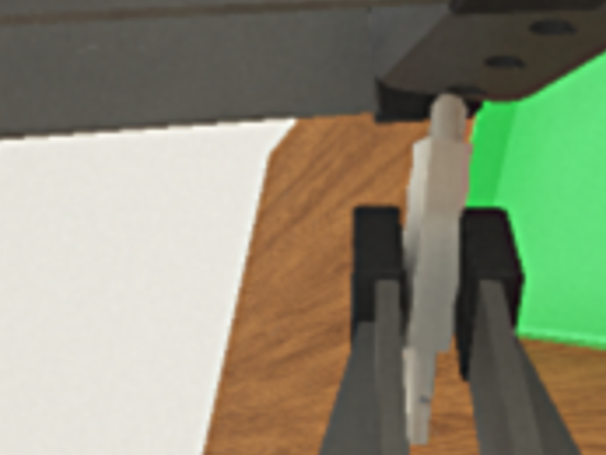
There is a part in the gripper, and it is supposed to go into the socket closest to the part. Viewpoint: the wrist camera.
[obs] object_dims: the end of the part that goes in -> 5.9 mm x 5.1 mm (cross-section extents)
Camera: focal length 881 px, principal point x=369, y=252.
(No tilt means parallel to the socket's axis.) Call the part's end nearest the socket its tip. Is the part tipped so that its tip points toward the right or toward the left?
Its tip points toward the right.
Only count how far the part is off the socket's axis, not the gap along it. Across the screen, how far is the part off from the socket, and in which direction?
2.6 mm to the left
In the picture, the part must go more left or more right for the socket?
More right
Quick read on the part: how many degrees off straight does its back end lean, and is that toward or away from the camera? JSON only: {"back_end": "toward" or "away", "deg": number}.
{"back_end": "away", "deg": 3}
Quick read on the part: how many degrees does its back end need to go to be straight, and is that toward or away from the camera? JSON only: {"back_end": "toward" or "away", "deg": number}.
{"back_end": "toward", "deg": 3}
